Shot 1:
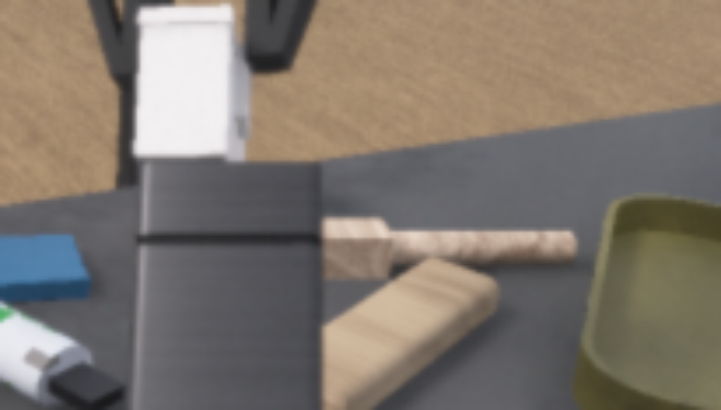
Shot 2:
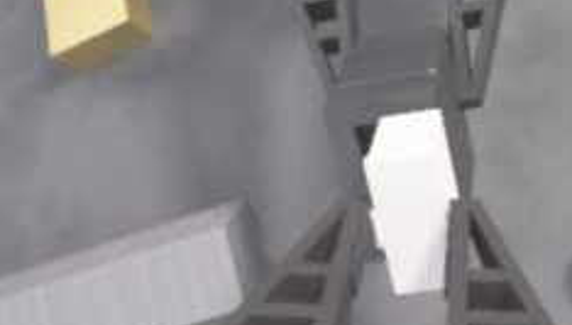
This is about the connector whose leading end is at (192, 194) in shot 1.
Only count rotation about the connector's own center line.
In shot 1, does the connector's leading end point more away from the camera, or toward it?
Toward
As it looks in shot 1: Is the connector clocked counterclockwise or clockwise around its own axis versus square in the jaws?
Clockwise
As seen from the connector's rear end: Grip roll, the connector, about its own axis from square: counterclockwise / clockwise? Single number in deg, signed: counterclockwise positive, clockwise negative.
+11
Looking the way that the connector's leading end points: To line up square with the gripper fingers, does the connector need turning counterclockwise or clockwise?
Clockwise
